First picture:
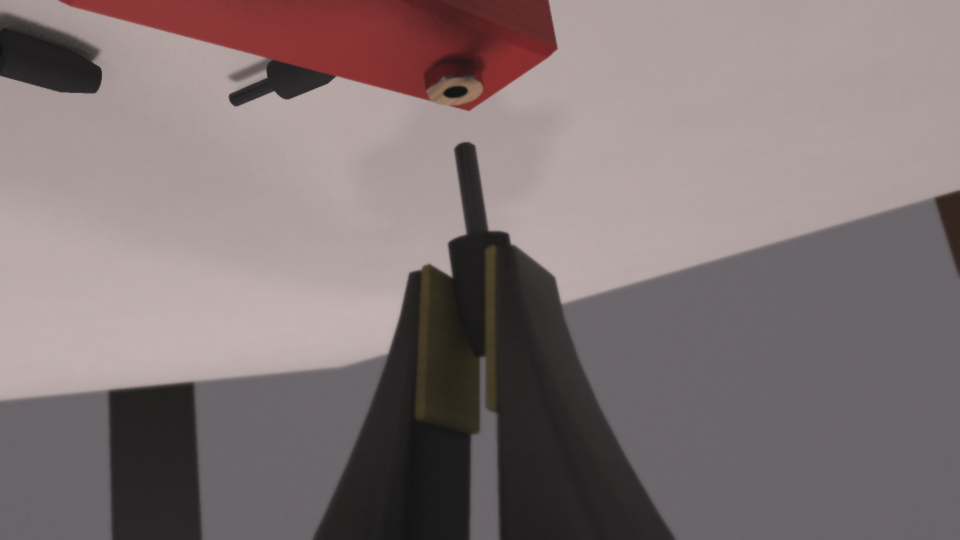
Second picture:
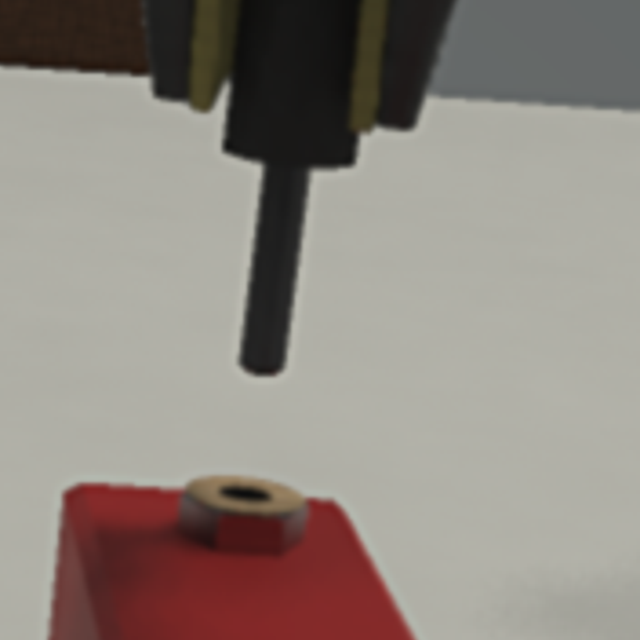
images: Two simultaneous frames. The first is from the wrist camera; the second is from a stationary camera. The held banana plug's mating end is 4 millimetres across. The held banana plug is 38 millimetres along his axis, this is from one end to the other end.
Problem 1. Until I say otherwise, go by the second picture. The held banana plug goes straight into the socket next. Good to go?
Yes. It's lined up and straight, so slide it straight in.
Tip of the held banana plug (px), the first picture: (464, 145)
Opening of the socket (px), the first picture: (455, 91)
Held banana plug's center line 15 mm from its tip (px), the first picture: (476, 223)
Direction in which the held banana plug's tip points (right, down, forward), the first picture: [-0.15, -0.97, 0.20]
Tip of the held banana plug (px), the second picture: (260, 372)
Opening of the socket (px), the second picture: (245, 494)
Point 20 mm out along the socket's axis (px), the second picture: (275, 261)
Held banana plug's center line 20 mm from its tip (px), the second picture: (292, 130)
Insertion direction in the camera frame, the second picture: [-0.08, 0.92, 0.38]
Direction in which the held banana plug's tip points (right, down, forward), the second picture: [-0.08, 0.92, 0.38]
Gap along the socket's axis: 11 mm
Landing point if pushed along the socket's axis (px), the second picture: (245, 493)
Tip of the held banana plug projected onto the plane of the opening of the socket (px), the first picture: (456, 92)
